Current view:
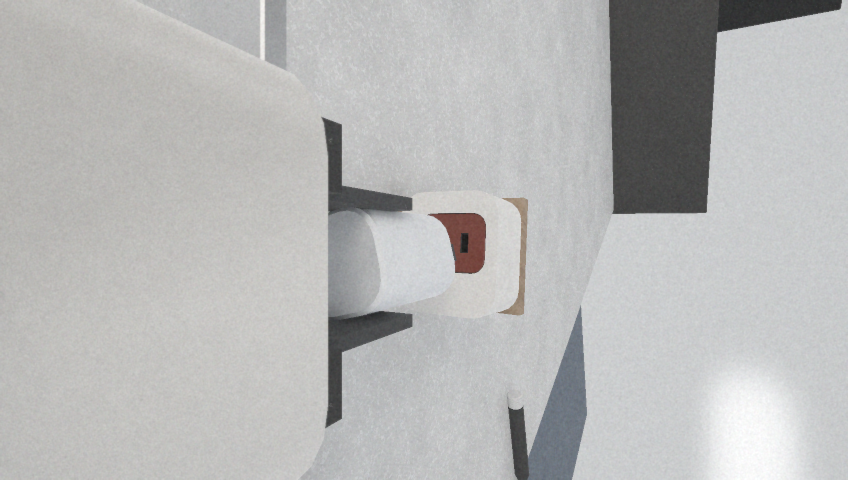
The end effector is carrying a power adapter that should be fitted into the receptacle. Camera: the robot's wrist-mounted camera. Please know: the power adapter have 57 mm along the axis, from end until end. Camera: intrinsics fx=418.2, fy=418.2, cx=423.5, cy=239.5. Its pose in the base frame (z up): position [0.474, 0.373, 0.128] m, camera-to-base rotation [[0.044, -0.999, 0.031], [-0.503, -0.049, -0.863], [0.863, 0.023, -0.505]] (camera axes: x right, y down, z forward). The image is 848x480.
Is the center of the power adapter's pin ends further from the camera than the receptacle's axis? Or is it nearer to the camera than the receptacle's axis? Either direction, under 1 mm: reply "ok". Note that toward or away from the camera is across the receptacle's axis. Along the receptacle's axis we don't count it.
Nearer
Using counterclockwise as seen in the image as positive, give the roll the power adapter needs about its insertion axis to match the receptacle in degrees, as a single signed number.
-15.2
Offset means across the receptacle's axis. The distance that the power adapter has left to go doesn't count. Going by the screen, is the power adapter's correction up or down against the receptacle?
The correction is up on the screen.
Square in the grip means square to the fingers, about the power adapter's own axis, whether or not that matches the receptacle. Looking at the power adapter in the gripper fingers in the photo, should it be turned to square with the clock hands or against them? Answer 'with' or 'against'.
with
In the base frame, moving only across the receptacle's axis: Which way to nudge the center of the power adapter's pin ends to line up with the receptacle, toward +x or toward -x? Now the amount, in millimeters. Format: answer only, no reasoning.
6.0 mm +x
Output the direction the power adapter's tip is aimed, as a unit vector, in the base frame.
[0.05, -1.00, -0.03]
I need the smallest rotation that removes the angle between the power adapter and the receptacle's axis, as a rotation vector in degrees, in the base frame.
[-2, 0, -3]
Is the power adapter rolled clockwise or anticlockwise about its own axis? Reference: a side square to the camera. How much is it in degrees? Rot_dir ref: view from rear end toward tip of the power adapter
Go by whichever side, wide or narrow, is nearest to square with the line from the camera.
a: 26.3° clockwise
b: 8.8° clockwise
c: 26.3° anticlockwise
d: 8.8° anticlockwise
d
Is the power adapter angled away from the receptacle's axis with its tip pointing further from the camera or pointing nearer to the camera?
Further
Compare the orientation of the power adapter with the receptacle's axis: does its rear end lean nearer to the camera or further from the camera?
Nearer
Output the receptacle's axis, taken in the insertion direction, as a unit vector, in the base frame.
[0.00, -1.00, 0.00]
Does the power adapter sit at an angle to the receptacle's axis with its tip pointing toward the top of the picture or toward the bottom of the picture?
Up
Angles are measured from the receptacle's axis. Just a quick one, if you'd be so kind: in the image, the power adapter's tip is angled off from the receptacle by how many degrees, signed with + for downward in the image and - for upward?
-2.7°
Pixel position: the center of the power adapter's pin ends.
[438, 256]
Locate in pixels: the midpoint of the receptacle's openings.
[450, 242]
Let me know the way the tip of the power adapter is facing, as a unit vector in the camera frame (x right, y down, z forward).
[0.48, 0.00, 0.88]
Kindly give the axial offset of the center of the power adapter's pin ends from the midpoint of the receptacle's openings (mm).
23.7
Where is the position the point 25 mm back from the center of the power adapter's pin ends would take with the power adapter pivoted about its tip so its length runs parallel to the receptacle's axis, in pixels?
[401, 255]
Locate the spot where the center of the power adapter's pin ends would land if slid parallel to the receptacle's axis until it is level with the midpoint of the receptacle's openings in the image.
[464, 257]
